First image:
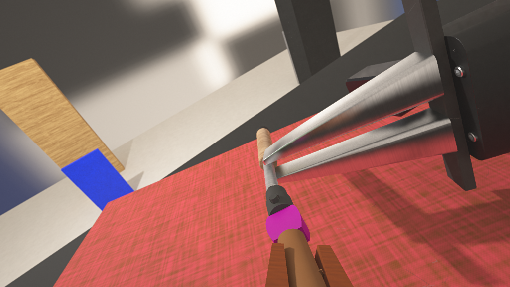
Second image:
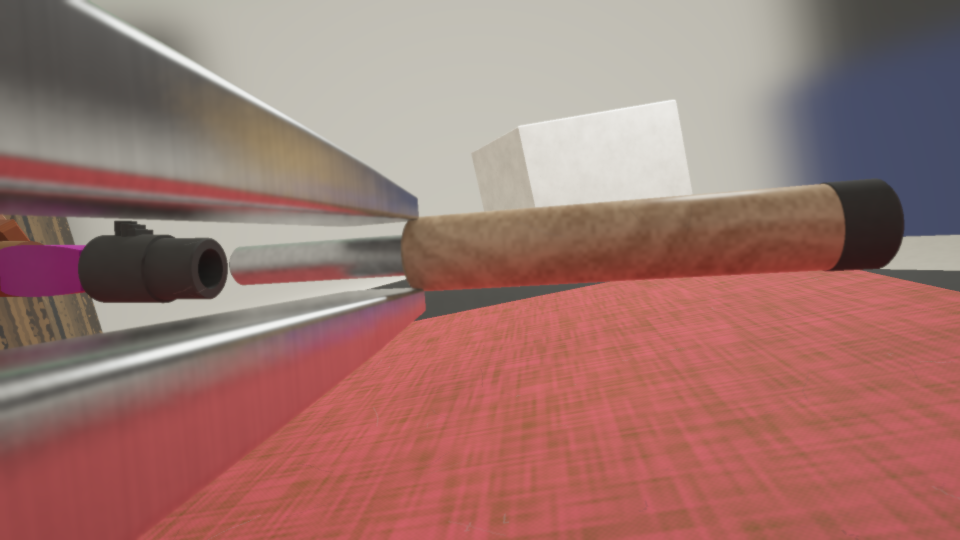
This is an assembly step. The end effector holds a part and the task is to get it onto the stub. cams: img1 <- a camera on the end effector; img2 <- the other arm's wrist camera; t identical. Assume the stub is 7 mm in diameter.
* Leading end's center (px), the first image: [276, 194]
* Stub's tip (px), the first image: [272, 190]
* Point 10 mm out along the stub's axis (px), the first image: [274, 201]
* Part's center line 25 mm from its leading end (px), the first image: [285, 223]
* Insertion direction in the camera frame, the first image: [0.00, -0.35, 0.94]
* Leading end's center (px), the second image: [210, 268]
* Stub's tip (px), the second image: [239, 266]
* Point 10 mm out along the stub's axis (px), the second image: [191, 269]
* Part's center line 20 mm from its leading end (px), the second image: [107, 268]
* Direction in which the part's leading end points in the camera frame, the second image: [1.00, 0.00, -0.10]
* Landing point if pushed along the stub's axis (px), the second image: [235, 267]
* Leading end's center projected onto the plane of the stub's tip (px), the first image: [275, 189]
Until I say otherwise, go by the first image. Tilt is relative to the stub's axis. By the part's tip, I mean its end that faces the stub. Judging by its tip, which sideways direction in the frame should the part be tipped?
Right
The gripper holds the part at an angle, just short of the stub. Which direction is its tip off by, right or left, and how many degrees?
Left, 4 degrees
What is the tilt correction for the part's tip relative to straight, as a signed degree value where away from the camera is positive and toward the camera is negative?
-5°
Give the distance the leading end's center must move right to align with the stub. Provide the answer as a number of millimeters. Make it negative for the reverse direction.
-1
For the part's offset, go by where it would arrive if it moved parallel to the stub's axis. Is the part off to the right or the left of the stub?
It's off to the right.
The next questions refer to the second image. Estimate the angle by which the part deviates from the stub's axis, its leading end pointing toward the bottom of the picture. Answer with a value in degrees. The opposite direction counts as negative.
3
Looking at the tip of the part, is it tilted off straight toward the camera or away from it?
Away
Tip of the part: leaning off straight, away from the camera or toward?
Away
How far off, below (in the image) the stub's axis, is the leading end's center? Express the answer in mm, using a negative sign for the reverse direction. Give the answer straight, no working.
0
